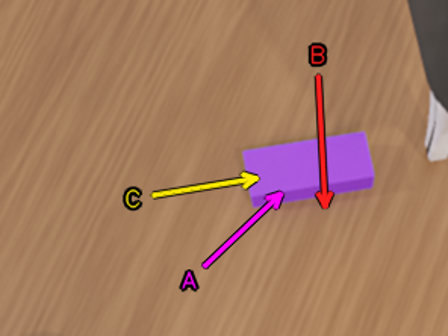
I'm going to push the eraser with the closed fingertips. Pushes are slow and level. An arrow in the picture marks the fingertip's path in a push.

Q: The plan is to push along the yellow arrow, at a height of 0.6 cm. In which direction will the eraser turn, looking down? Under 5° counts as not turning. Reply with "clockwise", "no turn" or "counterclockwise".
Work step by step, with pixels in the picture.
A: The push goes from (153, 195) to (256, 178).
In the picture, it goes mostly right.
The center of mass is at (308, 169).
The push's line passes through the center of mass.
Pushing right, through the center of mass, slides it with almost no turn.
Answer: no turn
